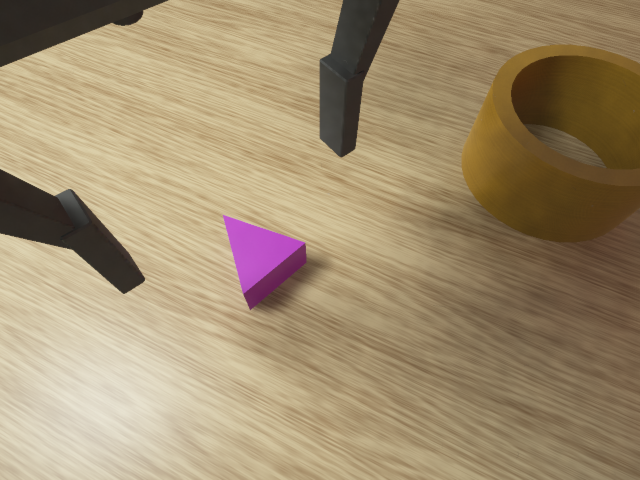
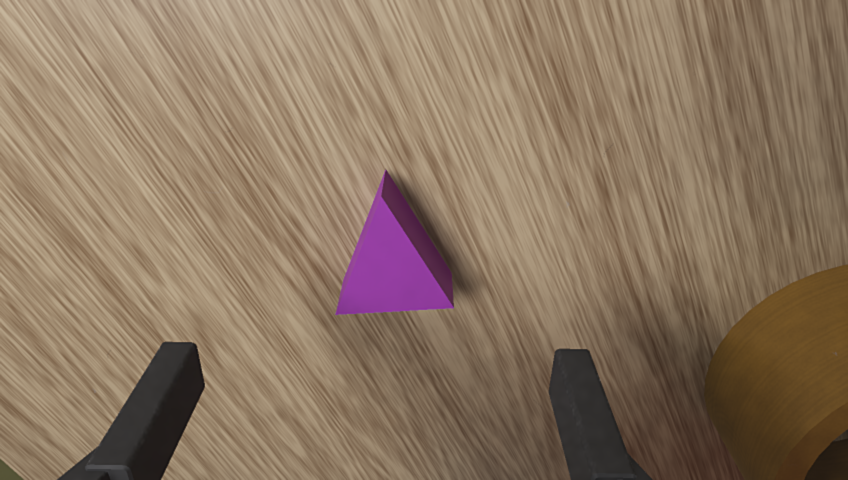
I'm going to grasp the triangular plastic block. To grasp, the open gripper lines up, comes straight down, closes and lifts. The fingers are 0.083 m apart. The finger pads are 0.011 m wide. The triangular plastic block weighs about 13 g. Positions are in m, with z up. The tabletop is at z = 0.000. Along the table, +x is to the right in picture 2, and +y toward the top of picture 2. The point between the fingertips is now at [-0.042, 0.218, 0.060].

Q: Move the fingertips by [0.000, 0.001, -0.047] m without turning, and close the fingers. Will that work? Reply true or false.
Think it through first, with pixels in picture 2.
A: Open fingertips: [250, 259] and [522, 264]
Their height above the table: 0.013 m
Way in: clear.
The fingers overlap it by 0.007 m from their tips.
Width at the pads: 0.029 m
Once gripped, the pads press on it about 25° from head-on.
Weight: about 13 g
Center of mass: [392, 258], 0.001 m horizontally from the middle of where it's gripped
The pads can hold that.
Answer: true
